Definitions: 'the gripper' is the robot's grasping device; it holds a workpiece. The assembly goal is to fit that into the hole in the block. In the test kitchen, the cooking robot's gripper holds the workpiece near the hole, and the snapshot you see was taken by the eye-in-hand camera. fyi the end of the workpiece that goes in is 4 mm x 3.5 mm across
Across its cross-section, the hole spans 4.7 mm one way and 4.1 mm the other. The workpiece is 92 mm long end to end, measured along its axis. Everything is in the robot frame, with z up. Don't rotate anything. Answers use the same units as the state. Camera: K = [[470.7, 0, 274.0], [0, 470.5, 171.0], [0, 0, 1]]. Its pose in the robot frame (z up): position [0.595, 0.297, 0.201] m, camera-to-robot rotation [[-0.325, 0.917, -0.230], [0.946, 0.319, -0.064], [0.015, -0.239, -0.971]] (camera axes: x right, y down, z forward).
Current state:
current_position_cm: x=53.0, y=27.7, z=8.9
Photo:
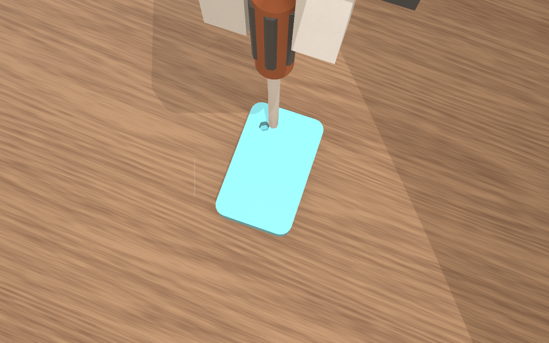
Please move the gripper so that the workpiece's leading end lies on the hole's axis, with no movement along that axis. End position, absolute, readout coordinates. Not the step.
x=52.9, y=27.3, z=8.9
